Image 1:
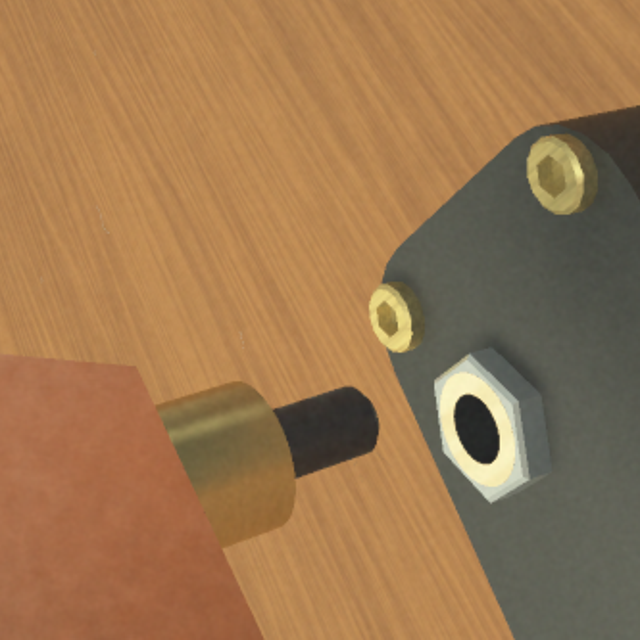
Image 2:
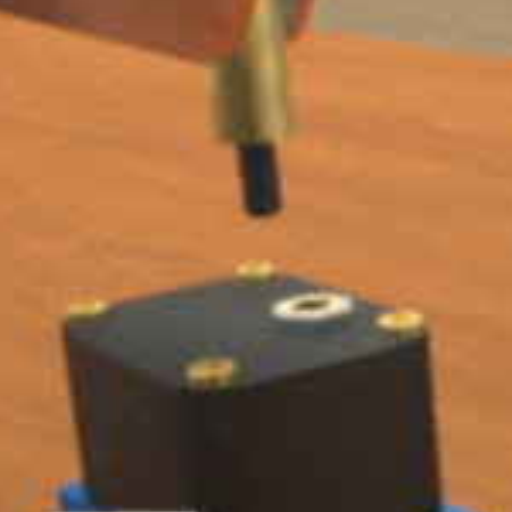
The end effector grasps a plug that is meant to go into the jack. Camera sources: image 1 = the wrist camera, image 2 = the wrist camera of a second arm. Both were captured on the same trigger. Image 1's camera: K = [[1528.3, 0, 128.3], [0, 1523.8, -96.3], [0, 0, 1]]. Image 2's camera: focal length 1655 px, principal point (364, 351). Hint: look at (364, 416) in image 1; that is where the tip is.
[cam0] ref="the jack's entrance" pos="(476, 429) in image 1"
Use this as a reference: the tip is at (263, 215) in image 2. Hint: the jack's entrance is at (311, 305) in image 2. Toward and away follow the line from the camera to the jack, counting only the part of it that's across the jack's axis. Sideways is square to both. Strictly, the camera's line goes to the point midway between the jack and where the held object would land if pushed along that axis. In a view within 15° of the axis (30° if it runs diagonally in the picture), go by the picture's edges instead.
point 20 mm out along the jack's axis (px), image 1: (291, 487)
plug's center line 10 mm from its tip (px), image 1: (264, 450)
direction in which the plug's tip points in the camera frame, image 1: [0.87, -0.11, 0.48]
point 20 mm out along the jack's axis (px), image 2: (298, 171)
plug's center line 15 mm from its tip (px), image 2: (251, 109)
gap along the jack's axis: 15 mm
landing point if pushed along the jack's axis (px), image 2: (275, 318)
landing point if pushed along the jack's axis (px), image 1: (506, 374)

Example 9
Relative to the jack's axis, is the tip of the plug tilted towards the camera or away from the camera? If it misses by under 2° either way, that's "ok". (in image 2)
ok

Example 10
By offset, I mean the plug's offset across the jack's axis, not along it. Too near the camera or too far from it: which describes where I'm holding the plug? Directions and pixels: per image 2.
Too near the camera.

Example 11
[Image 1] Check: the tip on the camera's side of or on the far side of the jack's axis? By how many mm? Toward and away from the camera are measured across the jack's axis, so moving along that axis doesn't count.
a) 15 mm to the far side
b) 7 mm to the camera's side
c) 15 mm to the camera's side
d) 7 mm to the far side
b

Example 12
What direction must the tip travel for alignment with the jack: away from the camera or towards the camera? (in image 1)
away
